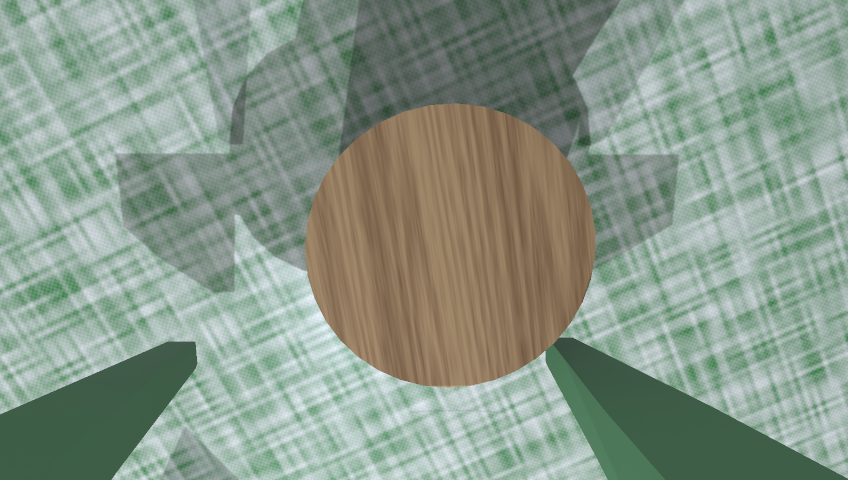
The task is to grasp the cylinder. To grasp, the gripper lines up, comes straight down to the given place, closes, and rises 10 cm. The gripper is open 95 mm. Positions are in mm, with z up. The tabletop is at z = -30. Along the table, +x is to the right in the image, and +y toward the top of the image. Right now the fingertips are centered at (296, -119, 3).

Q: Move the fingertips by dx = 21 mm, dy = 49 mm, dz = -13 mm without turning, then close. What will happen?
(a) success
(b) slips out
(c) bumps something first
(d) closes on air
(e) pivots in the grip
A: a
